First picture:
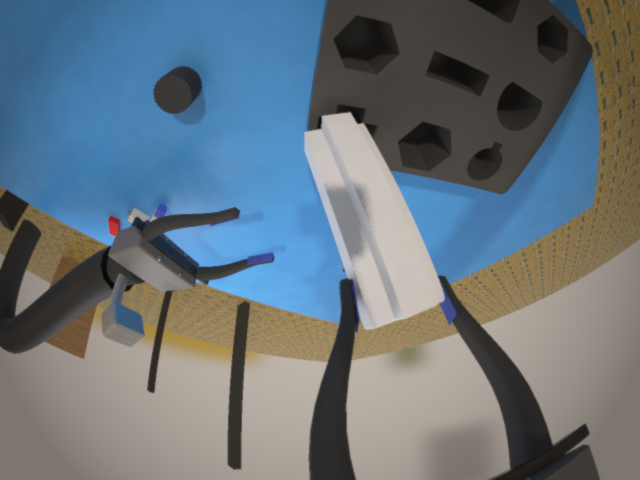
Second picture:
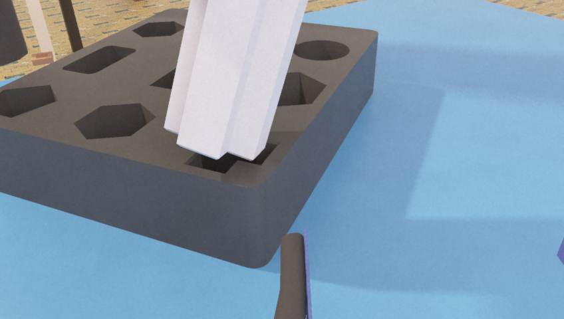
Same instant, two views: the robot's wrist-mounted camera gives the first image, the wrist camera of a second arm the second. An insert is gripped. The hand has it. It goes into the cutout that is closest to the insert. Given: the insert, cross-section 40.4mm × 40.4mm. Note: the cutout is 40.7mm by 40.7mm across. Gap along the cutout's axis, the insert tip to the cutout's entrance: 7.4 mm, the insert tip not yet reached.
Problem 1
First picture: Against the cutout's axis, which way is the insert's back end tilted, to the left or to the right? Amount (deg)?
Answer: right, 13°
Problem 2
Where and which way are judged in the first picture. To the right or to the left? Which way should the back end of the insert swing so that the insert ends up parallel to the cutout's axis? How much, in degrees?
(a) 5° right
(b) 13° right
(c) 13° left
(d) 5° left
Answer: c
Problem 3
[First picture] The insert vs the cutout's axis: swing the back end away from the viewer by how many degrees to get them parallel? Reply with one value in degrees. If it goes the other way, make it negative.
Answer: -17
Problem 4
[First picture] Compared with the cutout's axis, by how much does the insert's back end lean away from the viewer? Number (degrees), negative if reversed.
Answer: 17
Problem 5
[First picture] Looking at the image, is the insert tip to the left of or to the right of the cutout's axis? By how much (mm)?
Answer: left, 9.1 mm
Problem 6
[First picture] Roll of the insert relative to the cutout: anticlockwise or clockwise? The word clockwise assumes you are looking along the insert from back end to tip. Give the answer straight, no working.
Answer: anticlockwise
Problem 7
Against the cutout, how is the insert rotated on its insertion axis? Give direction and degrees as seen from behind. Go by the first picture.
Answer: Anticlockwise 8°
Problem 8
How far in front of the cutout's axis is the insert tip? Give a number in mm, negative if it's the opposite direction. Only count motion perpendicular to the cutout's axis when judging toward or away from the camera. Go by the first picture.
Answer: 3.5
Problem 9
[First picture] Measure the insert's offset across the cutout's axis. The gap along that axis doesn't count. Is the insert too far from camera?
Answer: No
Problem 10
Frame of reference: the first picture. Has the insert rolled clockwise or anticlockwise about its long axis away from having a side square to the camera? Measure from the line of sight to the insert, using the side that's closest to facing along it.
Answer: clockwise
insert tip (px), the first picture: (333, 135)
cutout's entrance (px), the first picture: (346, 132)
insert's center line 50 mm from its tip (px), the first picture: (359, 195)
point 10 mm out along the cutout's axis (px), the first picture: (347, 140)
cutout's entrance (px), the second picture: (228, 144)
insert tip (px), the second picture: (215, 140)
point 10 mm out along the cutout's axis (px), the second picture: (226, 125)
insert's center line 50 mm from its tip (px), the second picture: (244, 26)
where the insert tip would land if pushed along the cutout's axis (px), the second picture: (216, 154)
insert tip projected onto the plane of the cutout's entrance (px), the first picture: (332, 130)
